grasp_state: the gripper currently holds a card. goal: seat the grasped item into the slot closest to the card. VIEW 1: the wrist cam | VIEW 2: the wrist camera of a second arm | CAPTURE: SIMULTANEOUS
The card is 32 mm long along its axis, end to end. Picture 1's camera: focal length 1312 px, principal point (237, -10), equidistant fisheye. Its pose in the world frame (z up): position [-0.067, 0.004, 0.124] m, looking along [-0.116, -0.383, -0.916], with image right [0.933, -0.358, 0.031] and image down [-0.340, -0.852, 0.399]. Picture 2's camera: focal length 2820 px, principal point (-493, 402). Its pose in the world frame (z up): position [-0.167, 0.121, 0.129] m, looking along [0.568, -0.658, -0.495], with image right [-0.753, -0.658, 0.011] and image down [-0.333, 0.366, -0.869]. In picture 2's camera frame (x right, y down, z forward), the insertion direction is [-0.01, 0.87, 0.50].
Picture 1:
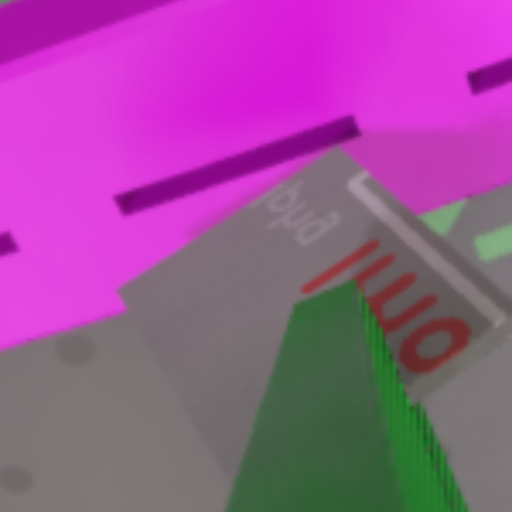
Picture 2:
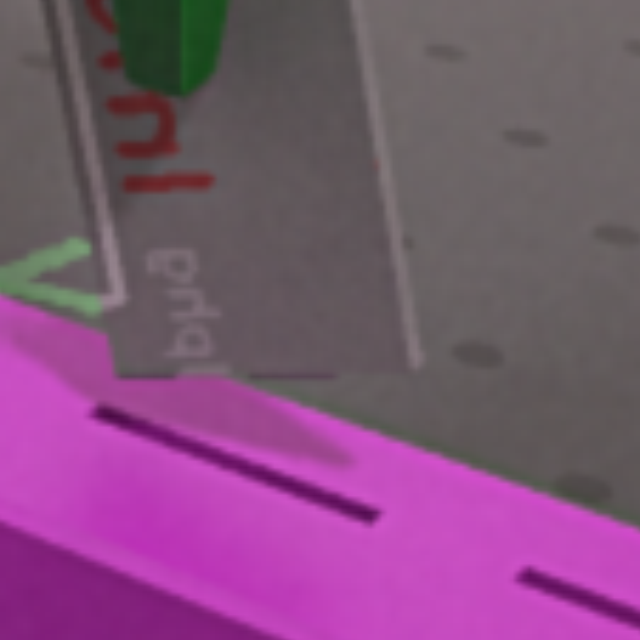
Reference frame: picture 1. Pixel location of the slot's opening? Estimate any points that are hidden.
(235, 166)
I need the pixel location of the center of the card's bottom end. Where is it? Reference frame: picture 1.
(231, 225)
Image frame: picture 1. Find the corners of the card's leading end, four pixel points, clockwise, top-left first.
(114, 288), (336, 144), (345, 161), (125, 304)
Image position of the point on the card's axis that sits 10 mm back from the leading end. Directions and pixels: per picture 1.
(272, 274)
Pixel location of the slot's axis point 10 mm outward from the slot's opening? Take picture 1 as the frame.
(239, 225)
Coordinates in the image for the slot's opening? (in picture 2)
(230, 462)
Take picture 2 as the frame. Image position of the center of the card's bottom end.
(264, 372)
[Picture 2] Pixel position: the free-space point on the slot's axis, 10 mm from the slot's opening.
(249, 349)
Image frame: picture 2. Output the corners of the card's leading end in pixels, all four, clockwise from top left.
(115, 379), (127, 370), (422, 364), (412, 374)
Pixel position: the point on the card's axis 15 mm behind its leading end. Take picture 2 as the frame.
(230, 184)
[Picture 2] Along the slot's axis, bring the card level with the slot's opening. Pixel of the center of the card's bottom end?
(249, 461)
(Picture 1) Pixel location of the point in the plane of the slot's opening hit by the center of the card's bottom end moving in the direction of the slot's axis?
(229, 179)
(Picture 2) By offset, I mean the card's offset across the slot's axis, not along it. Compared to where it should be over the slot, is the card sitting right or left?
right
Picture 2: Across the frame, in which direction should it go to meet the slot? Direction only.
left
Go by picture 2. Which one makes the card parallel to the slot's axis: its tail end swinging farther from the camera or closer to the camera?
Closer
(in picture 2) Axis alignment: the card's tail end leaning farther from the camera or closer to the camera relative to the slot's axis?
Farther
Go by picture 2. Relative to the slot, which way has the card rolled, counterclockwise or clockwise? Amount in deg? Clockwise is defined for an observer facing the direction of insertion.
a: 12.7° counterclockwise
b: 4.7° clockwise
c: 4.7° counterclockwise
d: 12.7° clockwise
c
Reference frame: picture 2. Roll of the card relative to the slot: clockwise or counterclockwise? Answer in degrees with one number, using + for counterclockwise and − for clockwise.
+4.7
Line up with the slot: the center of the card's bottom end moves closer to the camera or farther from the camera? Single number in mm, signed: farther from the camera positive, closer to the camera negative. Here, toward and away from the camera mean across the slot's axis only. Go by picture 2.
-1
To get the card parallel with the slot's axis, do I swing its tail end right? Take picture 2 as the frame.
Yes
